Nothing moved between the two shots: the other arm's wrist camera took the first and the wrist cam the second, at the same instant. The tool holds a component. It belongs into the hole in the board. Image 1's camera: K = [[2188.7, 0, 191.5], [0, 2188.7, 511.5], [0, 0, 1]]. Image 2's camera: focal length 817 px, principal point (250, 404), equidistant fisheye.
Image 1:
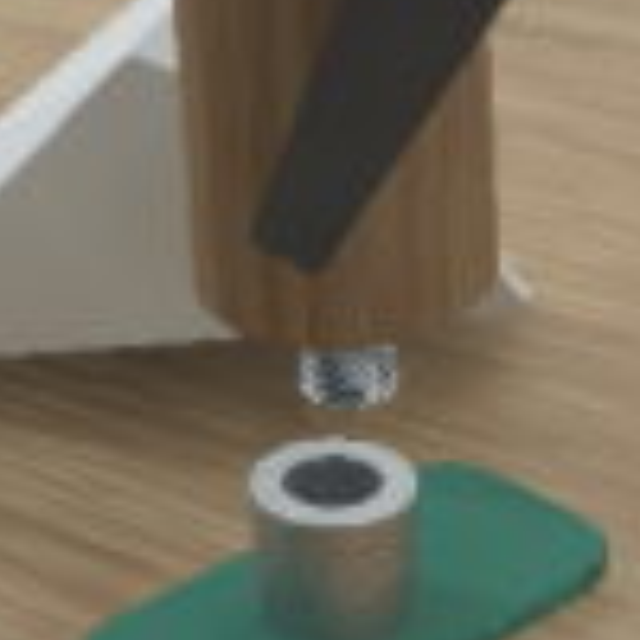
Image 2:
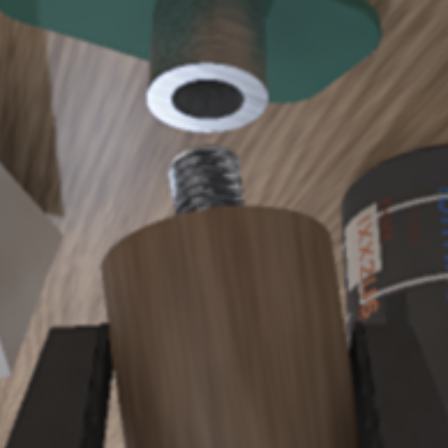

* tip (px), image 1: (351, 385)
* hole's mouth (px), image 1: (333, 481)
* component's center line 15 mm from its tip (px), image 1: (344, 263)
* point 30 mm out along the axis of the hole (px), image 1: (331, 224)
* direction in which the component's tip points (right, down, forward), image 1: [0.09, 0.77, 0.63]
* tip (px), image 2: (203, 161)
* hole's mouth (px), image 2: (207, 99)
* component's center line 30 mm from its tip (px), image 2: (231, 367)
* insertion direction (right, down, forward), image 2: [-0.01, -0.97, 0.23]
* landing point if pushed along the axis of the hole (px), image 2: (204, 92)
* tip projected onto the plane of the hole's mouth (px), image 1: (351, 481)
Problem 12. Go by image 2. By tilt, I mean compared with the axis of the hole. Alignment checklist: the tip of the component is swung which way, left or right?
left
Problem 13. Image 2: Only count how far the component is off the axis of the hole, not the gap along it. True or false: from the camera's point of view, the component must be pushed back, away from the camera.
True
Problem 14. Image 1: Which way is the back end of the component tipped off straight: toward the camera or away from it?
The back end is tipped toward the camera.
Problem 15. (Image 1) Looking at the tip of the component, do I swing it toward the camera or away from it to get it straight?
Toward
